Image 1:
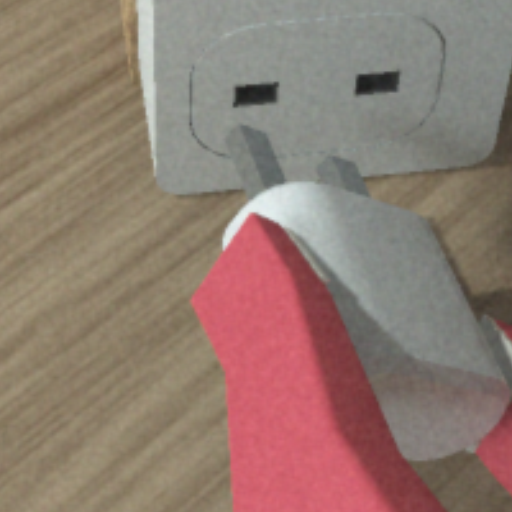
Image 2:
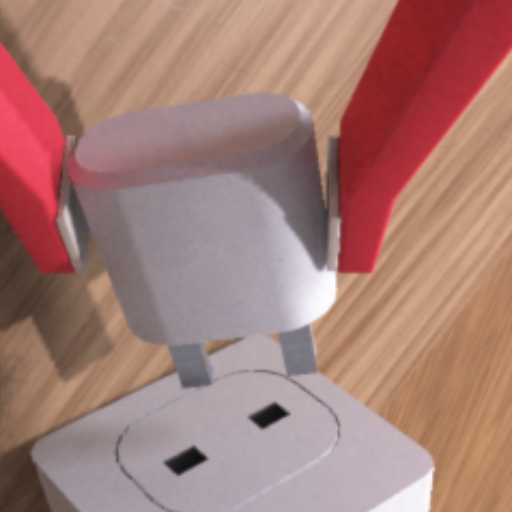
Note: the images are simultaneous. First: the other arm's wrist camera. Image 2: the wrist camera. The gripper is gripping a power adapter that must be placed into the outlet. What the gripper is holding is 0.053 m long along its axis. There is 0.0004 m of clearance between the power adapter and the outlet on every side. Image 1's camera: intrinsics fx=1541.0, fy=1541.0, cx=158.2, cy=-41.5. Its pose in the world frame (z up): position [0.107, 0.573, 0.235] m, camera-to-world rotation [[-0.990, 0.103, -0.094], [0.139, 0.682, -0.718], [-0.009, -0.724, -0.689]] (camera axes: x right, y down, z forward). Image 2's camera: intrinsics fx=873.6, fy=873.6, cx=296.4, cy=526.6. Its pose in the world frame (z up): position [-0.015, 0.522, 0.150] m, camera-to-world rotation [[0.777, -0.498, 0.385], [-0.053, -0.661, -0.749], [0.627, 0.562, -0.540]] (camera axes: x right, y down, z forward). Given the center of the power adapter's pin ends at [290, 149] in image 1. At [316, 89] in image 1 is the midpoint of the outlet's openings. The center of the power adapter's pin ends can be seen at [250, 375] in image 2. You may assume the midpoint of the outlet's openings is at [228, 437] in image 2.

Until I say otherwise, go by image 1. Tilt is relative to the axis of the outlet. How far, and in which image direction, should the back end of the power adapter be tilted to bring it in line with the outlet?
8° to the left
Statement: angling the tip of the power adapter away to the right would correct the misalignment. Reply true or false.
true
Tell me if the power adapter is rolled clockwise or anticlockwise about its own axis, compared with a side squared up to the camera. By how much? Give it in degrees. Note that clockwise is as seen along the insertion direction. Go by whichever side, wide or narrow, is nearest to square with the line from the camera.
34° anticlockwise
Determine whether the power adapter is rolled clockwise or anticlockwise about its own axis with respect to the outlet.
Clockwise
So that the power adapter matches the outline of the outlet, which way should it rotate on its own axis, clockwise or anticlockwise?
Anticlockwise
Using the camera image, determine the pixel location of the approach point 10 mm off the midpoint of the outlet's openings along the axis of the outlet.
[327, 131]
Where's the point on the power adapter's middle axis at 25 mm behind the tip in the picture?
[340, 265]
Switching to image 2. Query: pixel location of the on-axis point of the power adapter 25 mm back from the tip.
[224, 276]
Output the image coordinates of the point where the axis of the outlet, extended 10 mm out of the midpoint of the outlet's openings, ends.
[223, 401]
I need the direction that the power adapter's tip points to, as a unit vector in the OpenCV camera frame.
[0.15, 0.59, 0.79]
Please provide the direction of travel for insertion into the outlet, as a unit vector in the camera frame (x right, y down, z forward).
[0.03, 0.67, 0.74]
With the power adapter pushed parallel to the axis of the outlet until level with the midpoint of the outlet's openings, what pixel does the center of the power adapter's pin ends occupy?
[254, 423]
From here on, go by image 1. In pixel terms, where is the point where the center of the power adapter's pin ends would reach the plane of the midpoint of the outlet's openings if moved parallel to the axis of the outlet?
[277, 92]
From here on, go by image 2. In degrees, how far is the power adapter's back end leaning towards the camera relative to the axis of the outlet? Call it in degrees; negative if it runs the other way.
+5
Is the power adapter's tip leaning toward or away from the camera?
It's leaning away from the camera.
